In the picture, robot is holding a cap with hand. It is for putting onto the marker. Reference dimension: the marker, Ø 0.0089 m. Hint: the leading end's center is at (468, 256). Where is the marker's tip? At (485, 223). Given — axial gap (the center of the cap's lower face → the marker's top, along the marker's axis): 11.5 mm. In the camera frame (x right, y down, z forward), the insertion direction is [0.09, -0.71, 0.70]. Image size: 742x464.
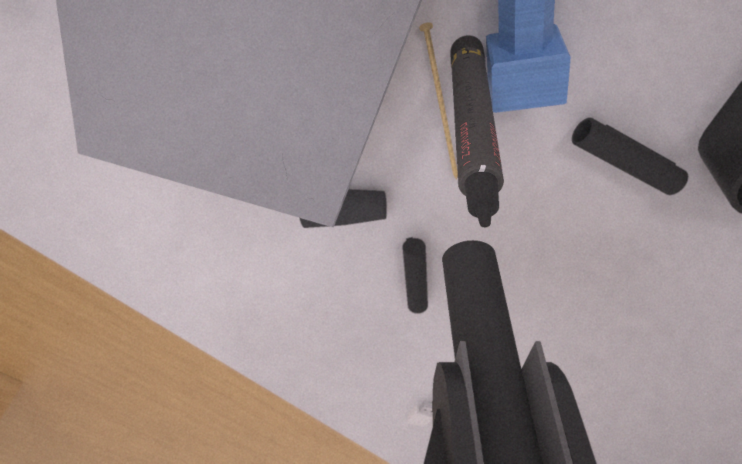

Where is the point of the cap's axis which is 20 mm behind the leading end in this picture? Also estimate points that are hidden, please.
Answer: (481, 332)

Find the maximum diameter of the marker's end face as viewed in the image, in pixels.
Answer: 11

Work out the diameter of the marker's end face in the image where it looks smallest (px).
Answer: 8

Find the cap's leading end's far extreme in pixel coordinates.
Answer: (470, 272)

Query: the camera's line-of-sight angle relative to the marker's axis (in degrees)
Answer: 45

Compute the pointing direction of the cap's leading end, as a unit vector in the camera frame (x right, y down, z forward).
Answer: [0.00, -0.74, 0.67]

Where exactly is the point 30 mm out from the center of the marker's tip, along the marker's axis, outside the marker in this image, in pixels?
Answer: (496, 325)

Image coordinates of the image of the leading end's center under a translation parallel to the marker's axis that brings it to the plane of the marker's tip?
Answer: (466, 222)

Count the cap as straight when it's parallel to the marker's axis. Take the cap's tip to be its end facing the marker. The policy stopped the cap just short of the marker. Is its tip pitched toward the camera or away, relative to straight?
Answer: Its tip is pitched toward the camera.

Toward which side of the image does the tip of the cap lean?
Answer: Left

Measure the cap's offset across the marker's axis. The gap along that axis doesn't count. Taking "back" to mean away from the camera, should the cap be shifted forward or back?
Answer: back

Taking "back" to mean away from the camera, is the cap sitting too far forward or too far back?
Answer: too far forward
